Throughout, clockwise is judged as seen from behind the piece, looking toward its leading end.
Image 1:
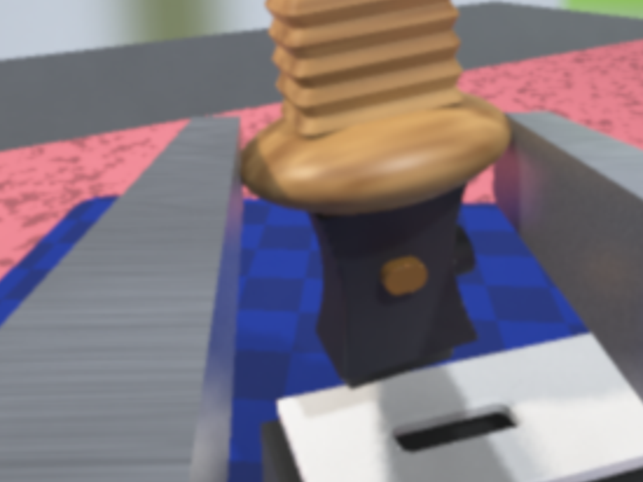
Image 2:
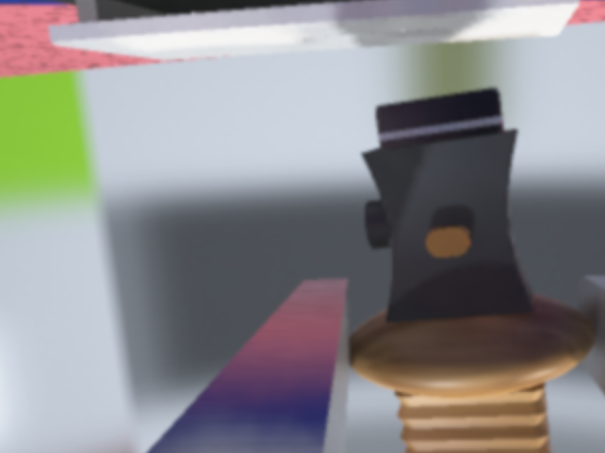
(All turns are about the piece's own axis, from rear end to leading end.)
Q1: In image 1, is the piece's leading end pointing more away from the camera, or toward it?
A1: away
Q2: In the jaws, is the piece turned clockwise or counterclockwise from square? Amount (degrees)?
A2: counterclockwise, 13 degrees
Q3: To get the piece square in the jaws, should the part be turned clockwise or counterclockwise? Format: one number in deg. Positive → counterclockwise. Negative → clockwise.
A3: -13
